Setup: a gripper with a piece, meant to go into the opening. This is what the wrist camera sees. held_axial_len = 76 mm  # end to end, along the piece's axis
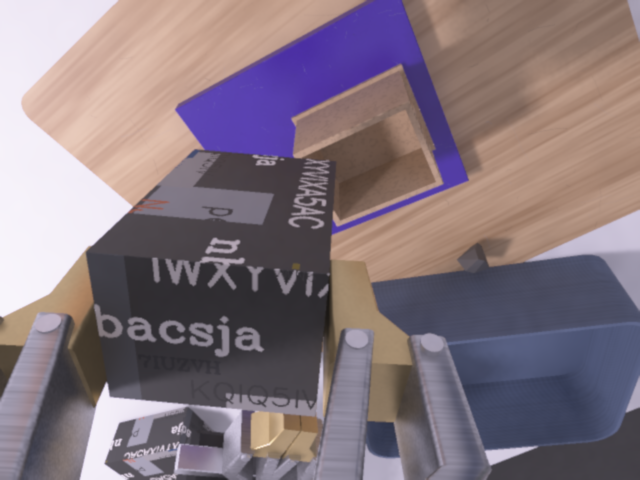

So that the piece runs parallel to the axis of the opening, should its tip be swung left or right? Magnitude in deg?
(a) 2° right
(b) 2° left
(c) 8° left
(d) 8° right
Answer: b

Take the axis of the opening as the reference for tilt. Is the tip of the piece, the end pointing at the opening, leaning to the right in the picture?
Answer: Yes
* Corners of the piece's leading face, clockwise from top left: [194, 148], [336, 161], [327, 260], [199, 249]

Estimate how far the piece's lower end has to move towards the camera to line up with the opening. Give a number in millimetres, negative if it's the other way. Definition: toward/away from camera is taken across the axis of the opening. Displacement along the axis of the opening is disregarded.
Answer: -13.2

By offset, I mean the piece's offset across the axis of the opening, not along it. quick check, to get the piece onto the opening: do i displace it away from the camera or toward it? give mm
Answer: away from the camera, 13.2 mm
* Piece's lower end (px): [264, 207]
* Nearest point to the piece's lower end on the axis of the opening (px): [379, 237]
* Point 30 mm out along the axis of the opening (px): [375, 207]
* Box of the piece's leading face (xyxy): [194, 148, 336, 260]

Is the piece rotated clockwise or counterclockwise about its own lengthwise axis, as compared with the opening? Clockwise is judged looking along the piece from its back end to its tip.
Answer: Clockwise
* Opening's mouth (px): [370, 169]
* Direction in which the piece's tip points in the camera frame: [0.05, -0.44, 0.90]
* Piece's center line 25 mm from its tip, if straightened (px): [256, 252]
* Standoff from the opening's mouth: 49.2 mm

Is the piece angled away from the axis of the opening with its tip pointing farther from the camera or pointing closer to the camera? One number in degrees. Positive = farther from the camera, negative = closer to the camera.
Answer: 13

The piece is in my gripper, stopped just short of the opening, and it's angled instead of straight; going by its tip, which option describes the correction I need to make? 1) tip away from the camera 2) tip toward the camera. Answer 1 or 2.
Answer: 2

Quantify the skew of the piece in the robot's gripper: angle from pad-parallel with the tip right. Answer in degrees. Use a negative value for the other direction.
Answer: 3
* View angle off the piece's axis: 24°
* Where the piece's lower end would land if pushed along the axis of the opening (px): [275, 143]
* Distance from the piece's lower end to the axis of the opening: 44.5 mm
